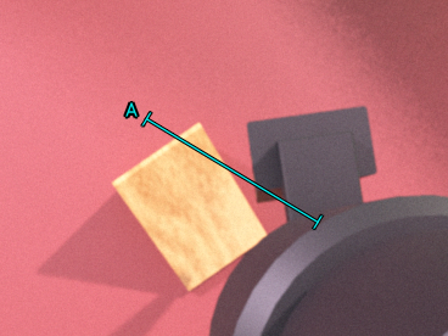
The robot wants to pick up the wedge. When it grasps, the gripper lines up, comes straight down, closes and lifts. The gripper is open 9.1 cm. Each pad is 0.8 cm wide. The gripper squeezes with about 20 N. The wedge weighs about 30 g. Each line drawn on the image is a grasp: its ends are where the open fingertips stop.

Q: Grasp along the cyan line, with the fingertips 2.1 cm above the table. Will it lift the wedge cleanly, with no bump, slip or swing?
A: No.
